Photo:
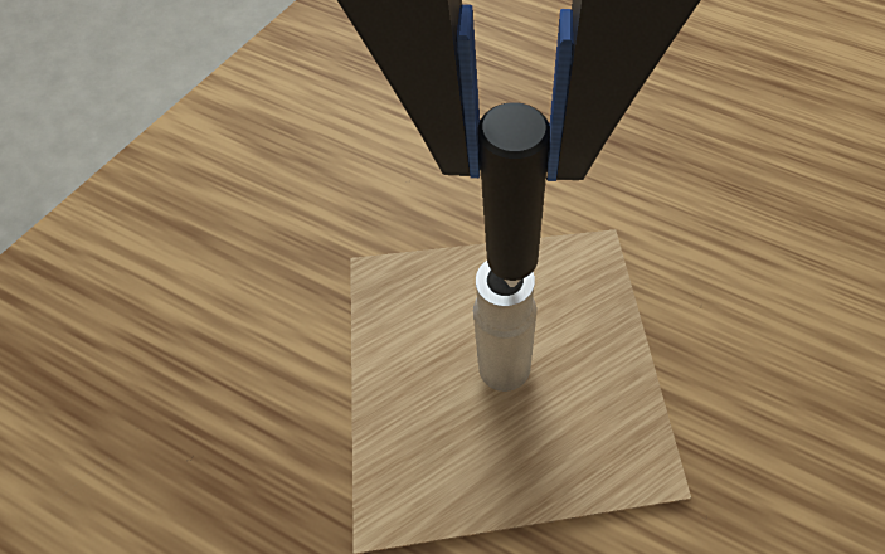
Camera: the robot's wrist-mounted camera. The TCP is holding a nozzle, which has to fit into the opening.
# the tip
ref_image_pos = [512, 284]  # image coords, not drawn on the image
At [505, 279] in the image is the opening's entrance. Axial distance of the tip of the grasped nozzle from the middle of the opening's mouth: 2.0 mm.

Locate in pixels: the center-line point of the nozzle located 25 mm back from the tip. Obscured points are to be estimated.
[512, 241]
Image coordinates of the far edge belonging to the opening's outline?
[505, 264]
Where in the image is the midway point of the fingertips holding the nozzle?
[513, 165]
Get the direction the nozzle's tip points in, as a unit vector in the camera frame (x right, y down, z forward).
[-0.03, 0.43, 0.90]
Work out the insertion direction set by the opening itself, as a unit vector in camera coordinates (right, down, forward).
[-0.04, 0.48, 0.87]
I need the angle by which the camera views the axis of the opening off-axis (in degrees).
30.7
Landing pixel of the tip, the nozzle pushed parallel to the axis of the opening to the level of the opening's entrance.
[512, 287]
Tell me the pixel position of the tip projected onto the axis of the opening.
[505, 276]
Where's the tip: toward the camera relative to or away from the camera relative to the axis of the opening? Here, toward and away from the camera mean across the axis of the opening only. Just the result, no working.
Toward
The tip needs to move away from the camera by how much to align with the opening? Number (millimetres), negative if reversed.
3
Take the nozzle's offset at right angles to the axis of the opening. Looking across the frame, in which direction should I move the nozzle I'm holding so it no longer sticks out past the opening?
To the left.
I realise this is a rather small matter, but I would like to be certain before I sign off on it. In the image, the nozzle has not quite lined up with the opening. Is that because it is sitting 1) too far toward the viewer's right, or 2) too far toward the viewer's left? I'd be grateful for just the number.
1
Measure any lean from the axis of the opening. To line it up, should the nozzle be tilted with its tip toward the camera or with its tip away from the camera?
Tilt it 3.5° with its tip toward the camera.
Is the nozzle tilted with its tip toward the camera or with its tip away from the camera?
It's tilted 3.5° with its tip away from the camera.
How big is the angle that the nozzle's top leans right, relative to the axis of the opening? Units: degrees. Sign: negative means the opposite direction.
-0.4
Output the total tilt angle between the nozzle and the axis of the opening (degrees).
3.5
